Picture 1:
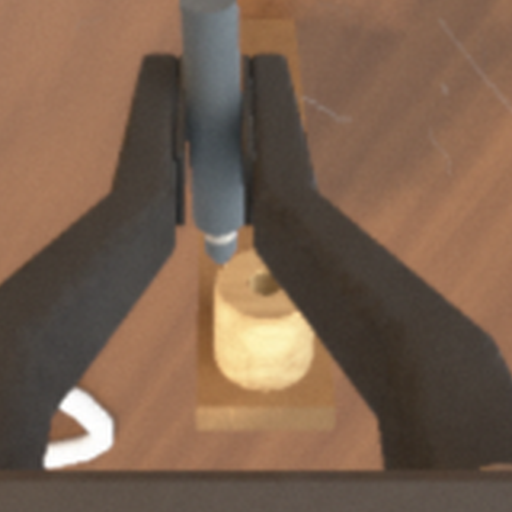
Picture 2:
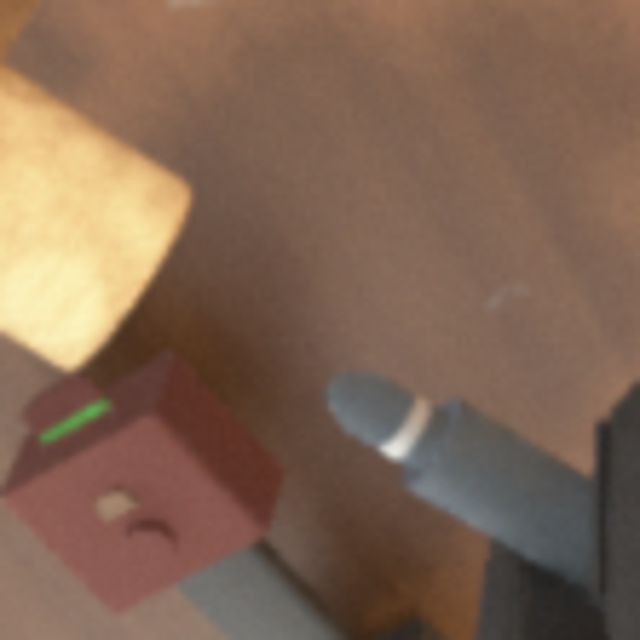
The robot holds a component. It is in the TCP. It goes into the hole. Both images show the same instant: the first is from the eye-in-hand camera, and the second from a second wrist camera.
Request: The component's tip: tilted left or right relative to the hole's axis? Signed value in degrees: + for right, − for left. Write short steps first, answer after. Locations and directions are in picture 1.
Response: Tip at [221, 259]
30 mm back along its center line: [211, 55]
If it were straight, that would be at [222, 55]
The difference has a component of 10.9 px left
At about 9.38 px/mm, that's 10.9 / 9.38 = 1.2 mm
Its tail end leans asin(1.2 / 30) = 2° that way, so its tip points right
Answer: 2

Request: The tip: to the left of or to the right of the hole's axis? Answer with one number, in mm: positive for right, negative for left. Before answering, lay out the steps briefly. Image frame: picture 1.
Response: Tip at [221, 259], hole at [265, 282]
Gap along the axis ≈ 11.8 mm
Pushed straight in, it lands at [220, 326]
Its miss has a component of 44.1 px left
Scale that way ≈ 7.71 px/mm
Offset = 44.1 / 7.71 = 5.7 mm
Answer: -5.7

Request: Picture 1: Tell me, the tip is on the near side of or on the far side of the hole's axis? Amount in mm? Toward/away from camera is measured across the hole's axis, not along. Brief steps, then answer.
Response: Picture 1: tip at [221, 259], hole at [265, 282]
Picture 2: tip at [333, 384], hole at [131, 279]
Let g be the gap along the axis, d the offset away from picture 1's camera, and s the offset to the right in picture 1
s ≈ -5.7 mm
In picture 1 it looks 2.6 mm out along the axis: 0.69 g + 0.72 d + 0.02 s = 2.6
In picture 2 it looks 12.9 mm out along the axis: 0.99 g - 0.11 d - 0.06 s = 12.9
Solving: g = 11.8 mm, d = -7.6 mm
Answer: near side, 7.6 mm

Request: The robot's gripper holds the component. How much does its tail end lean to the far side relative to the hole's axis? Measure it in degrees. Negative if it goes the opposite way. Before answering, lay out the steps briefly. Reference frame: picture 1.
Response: Tip at [221, 259]
30 mm back along its center line: [211, 55]
If it were straight, that would be at [222, 55]
The difference has a component of 0.5 px to the near side
At about 5.44 px/mm, that's 0.5 / 5.44 = 0.1 mm
Its tail end leans asin(0.1 / 30) = 0° that way
Answer: 0
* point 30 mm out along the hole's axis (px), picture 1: [272, 101]
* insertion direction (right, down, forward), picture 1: [0.00, 0.83, 0.56]
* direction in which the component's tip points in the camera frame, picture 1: [0.04, 0.83, 0.56]
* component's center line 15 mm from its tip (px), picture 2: [543, 507]
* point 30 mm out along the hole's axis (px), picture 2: [524, 526]
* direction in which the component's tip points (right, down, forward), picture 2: [-0.80, -0.50, -0.33]
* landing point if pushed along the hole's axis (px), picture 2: [160, 274]
